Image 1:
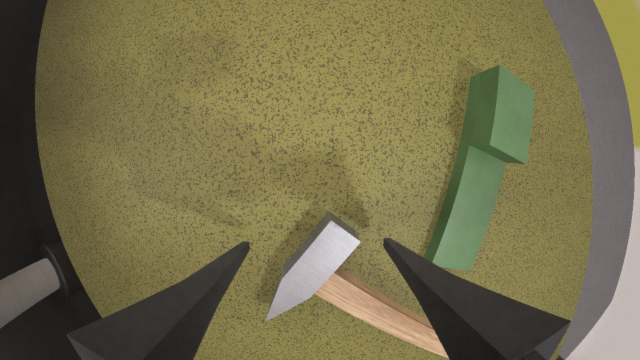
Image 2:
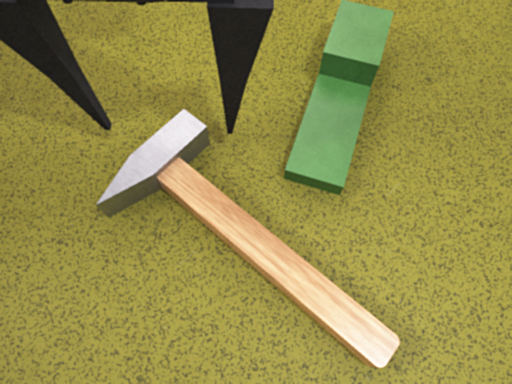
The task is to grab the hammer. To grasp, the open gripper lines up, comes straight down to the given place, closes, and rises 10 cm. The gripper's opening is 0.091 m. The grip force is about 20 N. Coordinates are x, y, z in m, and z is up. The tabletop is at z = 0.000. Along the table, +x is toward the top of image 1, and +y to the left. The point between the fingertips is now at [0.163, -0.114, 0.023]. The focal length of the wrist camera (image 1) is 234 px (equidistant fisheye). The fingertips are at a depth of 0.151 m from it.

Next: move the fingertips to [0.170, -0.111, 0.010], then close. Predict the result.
It slips out as the fingers close.

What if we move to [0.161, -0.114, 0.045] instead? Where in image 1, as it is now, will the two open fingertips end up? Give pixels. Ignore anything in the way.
[240, 261] and [392, 258]

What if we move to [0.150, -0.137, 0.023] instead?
[283, 263] and [411, 256]

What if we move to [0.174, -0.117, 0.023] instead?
[252, 229] and [388, 226]
